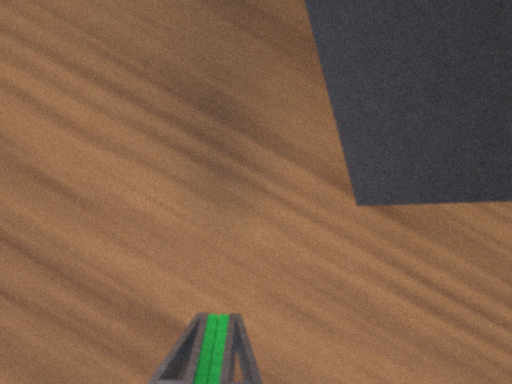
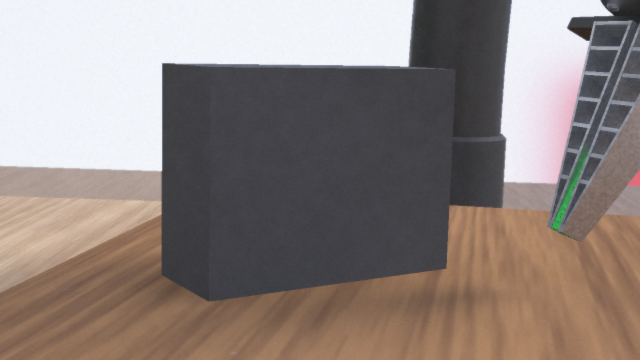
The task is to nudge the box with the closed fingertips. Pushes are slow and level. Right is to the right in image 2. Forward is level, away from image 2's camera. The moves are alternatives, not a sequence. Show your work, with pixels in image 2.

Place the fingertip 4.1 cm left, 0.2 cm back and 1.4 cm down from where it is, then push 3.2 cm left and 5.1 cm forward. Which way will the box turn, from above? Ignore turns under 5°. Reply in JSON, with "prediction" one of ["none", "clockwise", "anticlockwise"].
Center of mass: (310, 170)
Path: (455, 269) to (365, 239)
Looking along the push, its line passes 3.8 cm right of the center of mass.
Pushing on the right turns it counterclockwise.
Answer: {"prediction": "anticlockwise"}

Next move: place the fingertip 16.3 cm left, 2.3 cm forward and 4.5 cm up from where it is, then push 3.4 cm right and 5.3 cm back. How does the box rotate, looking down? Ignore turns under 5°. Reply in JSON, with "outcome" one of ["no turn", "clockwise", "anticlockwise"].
Center of mass: (310, 170)
Path: (147, 100) to (217, 112)
Looking along the push, its line passes 5.2 cm right of the center of mass.
Pushing on the right turns it counterclockwise.
Answer: {"outcome": "anticlockwise"}

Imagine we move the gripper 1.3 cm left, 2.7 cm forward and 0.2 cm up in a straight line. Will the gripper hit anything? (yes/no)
Path of the gripper's tip: (564, 234) to (515, 214)
Height above the table: 2.1 cm to 2.3 cm
Nothing is in the way.
Answer: no

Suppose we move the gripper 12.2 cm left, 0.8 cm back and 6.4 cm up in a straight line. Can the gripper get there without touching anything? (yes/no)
Path of the gripper's tip: (564, 234) to (244, 57)
Height above the table: 2.1 cm to 8.5 cm
After 8.2 cm, a finger hits the box at (378, 68).
Answer: no

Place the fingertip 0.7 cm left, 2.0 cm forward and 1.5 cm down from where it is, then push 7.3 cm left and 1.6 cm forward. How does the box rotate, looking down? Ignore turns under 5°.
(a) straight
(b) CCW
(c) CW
Center of mass: (310, 170)
Path: (531, 261) to (349, 248)
Looking along the push, its line passes 2.3 cm right of the center of mass.
Pushing on the right turns it counterclockwise.
Answer: b
